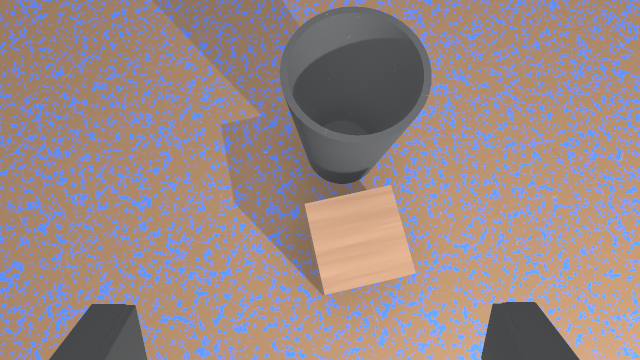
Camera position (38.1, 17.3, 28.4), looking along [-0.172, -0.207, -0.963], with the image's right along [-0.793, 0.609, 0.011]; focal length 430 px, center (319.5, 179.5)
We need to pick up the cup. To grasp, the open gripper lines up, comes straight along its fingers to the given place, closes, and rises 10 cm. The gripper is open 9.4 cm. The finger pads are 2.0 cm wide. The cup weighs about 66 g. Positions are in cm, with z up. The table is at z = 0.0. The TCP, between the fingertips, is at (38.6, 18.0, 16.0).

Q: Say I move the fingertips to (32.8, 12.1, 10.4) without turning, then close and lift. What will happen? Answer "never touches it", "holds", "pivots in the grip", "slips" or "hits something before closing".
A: slips

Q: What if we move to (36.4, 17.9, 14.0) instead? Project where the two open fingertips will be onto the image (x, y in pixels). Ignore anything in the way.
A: (222, 284) and (508, 283)

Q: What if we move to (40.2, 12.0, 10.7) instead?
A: (82, 228) and (310, 227)

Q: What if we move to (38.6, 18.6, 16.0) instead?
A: (153, 351) and (500, 349)
